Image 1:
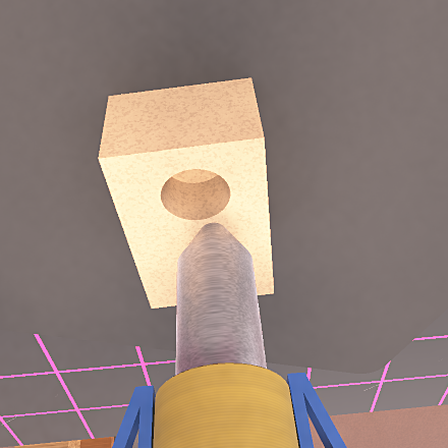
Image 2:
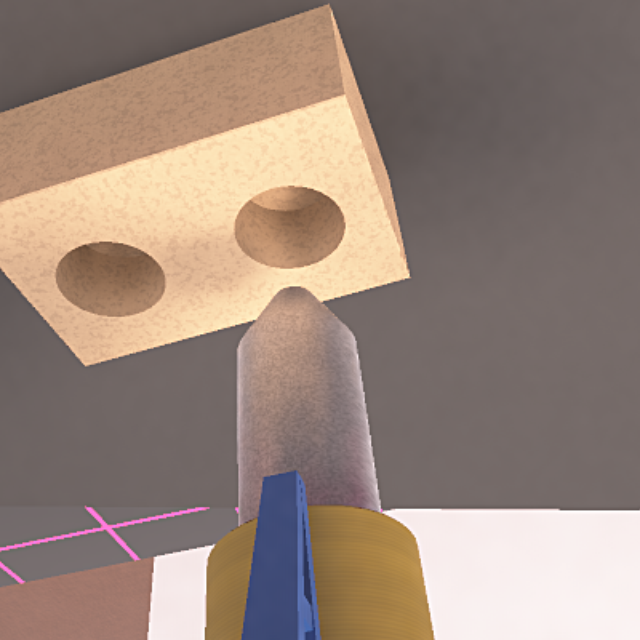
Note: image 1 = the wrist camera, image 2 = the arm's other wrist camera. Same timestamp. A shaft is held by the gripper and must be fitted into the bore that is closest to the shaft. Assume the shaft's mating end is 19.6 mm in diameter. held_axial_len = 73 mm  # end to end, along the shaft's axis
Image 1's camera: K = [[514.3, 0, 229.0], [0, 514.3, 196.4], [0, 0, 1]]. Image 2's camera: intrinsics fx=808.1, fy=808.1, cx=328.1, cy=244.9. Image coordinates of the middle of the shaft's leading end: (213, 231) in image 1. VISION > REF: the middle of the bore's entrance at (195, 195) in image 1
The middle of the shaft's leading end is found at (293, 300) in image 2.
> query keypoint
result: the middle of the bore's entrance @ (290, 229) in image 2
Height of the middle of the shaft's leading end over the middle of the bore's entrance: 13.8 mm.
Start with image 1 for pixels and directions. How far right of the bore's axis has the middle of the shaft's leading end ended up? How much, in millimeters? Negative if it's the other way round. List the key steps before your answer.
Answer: Tip at (213, 231), bore at (195, 195)
Gap along the axis ≈ 13.8 mm
Pushed straight in, it lands at (210, 197)
Its miss has a component of 14.7 px right
Scale that way ≈ 3.41 px/mm
Offset = 14.7 / 3.41 = 4.3 mm
Answer: 4.3
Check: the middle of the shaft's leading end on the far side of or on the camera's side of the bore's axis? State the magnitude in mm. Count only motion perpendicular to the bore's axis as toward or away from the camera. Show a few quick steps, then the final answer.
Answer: Image 1: tip at (213, 231), bore at (195, 195)
Image 2: tip at (293, 300), bore at (290, 229)
Let g be the gap along the axis, d the offset away from image 1's camera, and s the offset to the right in image 1
s ≈ 4.3 mm
In image 1 it looks 10.1 mm out along the axis: 0.68 g + 0.73 d - 0.02 s = 10.1
In image 2 it looks -0.2 mm across the axis (right is positive): -0.98 d + 0.2 s = -0.2
Solving: g = 13.8 mm, d = 1.1 mm
Answer: Far side, 1.1 mm
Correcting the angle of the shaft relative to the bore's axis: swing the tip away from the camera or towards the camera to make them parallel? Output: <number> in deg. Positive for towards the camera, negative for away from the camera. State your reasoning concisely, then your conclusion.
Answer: If it were straight, the shaft would be seen about 47° from end-on
It's seen about 47° from end-on
Its tail end leans 47 - 47 = 0°
Answer: 0
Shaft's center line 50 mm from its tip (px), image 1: (223, 409)
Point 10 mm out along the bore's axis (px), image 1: (196, 220)
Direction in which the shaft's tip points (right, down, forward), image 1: [-0.07, -0.68, 0.73]
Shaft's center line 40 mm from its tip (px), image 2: (309, 508)
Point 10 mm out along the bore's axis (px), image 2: (292, 267)
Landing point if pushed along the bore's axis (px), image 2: (289, 246)
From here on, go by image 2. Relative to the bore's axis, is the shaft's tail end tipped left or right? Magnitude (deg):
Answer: 0°
